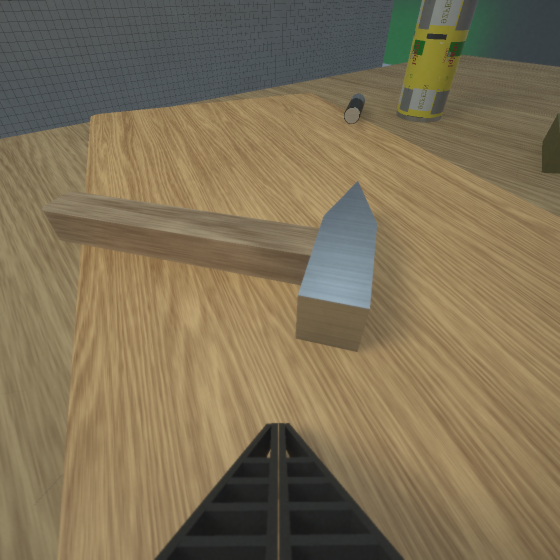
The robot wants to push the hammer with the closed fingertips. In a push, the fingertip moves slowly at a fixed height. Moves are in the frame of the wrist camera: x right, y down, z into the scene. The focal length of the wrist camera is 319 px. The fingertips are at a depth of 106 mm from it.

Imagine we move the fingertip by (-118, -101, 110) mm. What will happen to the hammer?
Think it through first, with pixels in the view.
The push goes from (278, 433) to (104, 206).
In the view, it goes mostly up.
The center of mass is at (325, 258). Projected to the push's height, it's at (324, 267).
The push's line passes left of the center of mass.
Pushing up, left of the center of mass, turns it clockwise.
Answer: It slides, and turns clockwise by about 15° (seen from above).

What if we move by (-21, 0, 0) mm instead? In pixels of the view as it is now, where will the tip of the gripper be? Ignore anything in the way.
(215, 433)

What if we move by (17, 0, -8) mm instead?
(334, 446)

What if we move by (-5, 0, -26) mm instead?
(256, 483)
